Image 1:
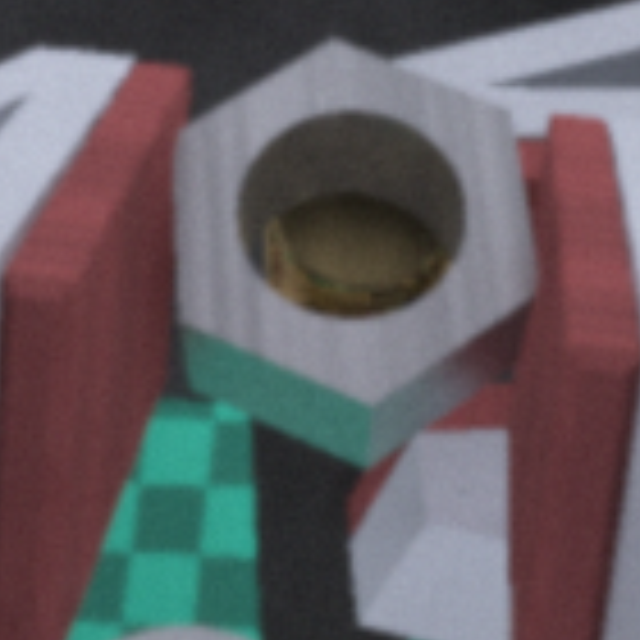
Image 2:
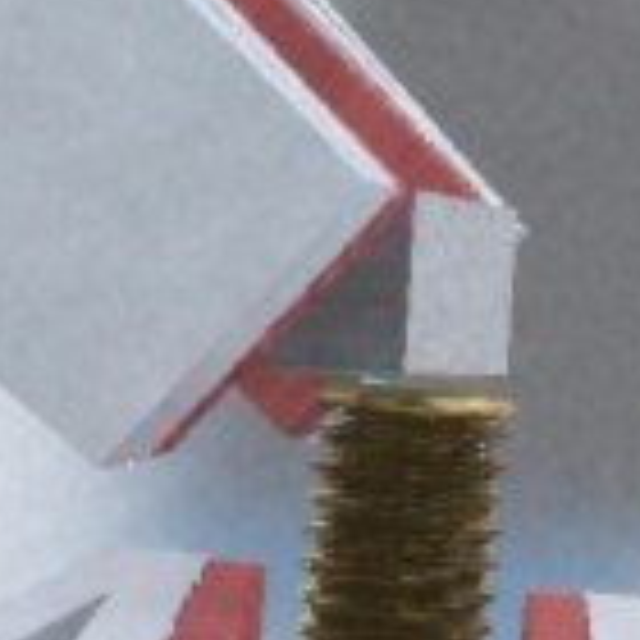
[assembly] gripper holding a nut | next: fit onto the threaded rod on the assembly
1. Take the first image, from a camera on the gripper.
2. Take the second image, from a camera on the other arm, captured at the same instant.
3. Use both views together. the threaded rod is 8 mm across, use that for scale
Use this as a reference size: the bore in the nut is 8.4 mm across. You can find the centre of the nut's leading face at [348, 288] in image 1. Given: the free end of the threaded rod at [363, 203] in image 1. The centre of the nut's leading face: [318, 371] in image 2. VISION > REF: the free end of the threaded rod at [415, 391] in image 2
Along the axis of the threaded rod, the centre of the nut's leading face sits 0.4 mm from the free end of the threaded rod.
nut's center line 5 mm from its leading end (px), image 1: [350, 233]
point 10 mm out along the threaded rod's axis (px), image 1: [372, 72]
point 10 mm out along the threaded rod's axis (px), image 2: [440, 133]
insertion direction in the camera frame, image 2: [-0.09, 0.99, 0.08]
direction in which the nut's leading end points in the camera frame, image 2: [-0.06, 1.00, 0.06]
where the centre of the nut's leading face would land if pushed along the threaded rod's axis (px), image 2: [317, 381]
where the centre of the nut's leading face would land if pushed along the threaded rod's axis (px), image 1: [348, 292]
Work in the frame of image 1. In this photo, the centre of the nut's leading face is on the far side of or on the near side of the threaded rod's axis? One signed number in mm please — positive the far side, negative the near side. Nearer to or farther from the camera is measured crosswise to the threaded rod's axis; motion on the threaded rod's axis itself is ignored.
-4
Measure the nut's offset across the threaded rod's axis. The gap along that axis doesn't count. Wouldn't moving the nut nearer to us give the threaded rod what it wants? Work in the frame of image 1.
No
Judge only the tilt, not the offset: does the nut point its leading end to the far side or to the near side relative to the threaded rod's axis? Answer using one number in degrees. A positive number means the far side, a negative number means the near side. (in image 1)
2
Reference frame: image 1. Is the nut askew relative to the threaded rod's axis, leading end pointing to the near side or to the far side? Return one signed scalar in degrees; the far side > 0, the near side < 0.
2
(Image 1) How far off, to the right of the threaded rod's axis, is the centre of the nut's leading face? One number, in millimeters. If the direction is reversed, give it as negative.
0
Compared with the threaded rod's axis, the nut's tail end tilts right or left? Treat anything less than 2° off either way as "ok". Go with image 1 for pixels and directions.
ok
